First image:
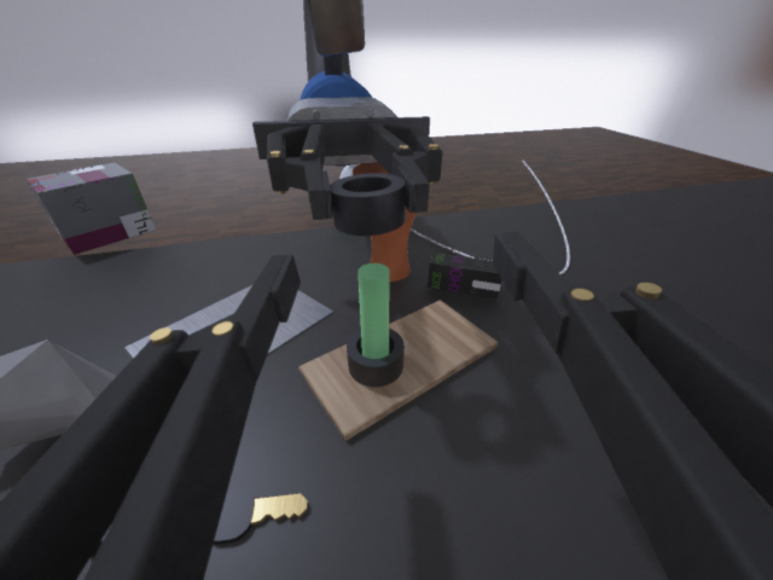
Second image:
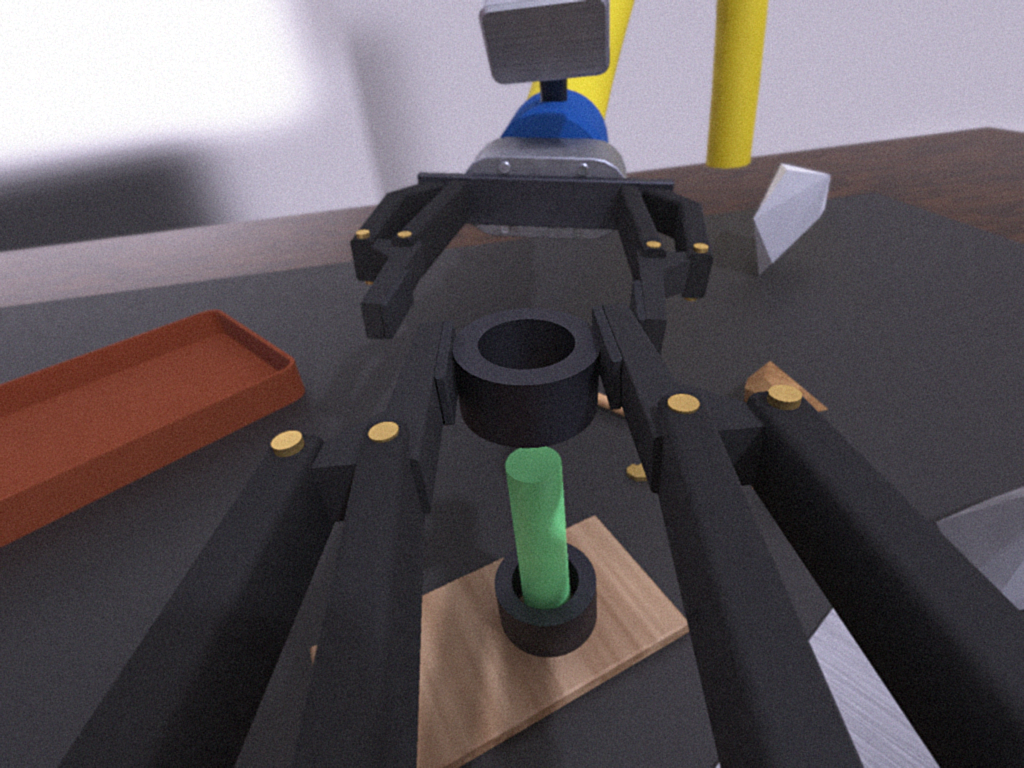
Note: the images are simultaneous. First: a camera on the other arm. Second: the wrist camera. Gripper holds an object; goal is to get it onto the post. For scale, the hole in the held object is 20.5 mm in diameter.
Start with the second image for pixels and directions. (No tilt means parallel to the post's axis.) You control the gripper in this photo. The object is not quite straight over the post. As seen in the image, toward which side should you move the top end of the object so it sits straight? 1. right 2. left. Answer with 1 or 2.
2
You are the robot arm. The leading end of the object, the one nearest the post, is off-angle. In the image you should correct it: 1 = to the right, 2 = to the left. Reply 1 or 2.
1
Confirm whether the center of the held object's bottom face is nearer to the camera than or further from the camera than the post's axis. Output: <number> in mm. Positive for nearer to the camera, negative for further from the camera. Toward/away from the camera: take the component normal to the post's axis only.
5.2
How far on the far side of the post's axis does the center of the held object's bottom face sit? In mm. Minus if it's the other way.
-5.2
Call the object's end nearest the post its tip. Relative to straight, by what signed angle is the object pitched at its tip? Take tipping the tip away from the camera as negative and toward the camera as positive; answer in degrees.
-2°
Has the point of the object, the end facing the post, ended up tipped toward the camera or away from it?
Away from it
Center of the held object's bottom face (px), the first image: [370, 221]
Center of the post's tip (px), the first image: [373, 271]
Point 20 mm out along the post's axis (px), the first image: [372, 231]
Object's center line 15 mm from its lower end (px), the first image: [367, 186]
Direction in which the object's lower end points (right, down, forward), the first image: [0.05, 0.83, 0.55]
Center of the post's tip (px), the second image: [533, 463]
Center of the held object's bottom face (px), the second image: [528, 403]
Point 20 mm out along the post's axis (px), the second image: [526, 399]
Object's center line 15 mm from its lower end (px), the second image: [526, 346]
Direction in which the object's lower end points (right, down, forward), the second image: [0.05, 0.82, 0.57]
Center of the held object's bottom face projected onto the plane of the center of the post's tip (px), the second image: [535, 476]
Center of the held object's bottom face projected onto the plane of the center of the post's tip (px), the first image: [371, 265]
